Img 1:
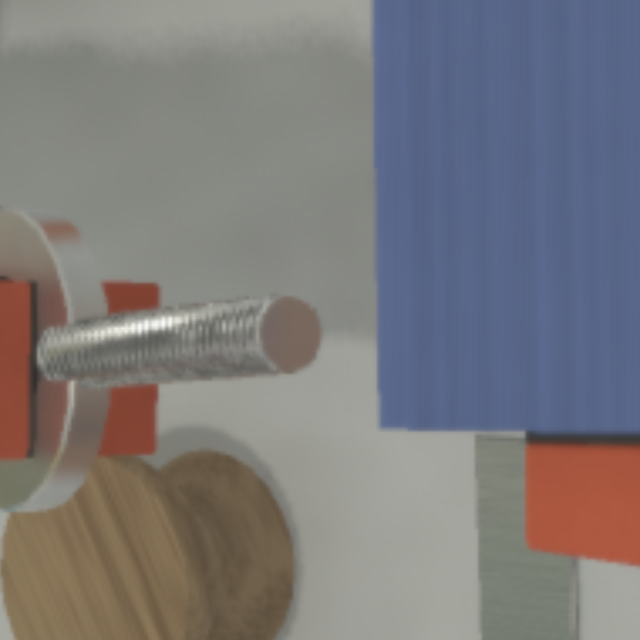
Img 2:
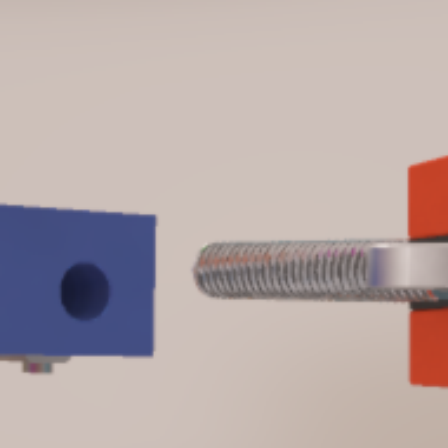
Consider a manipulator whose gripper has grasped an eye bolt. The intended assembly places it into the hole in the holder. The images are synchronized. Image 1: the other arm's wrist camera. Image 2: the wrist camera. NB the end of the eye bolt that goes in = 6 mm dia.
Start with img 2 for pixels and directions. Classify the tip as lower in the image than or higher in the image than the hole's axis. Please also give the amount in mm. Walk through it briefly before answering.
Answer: Tip at x=213, y=270, hole at x=86, y=291
Gap along the axis ≈ 20.4 mm
Pushed straight in, it lands at x=106, y=273
Its miss has a component of 17.7 px up in the image
Scale that way ≈ 8.95 px/mm
Offset = 17.7 / 8.95 = 2.0 mm
Answer: higher, 2.0 mm
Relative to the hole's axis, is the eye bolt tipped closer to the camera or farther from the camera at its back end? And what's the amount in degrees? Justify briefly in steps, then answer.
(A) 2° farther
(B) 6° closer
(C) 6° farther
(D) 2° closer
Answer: Tip at x=213, y=270
30 mm back along its center line: x=414, y=270
If it were straight, that would be at x=406, y=264
The difference has a component of 7.3 px farther from the camera
At about 8.09 px/mm, that's 7.3 / 8.09 = 0.9 mm
Its back end leans asin(0.9 / 30) = 2° that way, so its tip points closer to the camera
Answer: A
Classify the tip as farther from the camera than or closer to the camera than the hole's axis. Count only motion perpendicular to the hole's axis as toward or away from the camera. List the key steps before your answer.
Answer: Img 2: tip at x=213, y=270, hole at x=86, y=291
Img 1: tip at x=290, y=333, hole at x=485, y=288
Let g be the gap along the axis, d the offset away from img 2's camera, and s the offset downward in img 2
s ≈ -2.0 mm
In img 2 it looks 13.2 mm out along the axis: 0.54 g + 0.84 d + 0.01 s = 13.2
In img 1 it looks 2.5 mm across the axis (down is positive): 0.99 d + 0.11 s = 2.5
Solving: g = 20.2 mm, d = 2.7 mm
Answer: farther
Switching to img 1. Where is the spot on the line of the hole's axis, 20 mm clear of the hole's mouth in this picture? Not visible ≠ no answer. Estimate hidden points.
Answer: x=317, y=297
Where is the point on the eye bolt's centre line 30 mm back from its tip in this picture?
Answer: x=91, y=352
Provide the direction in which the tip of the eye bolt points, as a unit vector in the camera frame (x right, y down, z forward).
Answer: [0.58, -0.06, -0.81]
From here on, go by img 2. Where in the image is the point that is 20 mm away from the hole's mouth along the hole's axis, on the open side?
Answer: x=190, y=290
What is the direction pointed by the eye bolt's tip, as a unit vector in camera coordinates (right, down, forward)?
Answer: [-0.65, -0.05, 0.76]
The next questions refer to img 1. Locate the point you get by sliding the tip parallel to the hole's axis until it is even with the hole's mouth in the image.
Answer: x=461, y=327
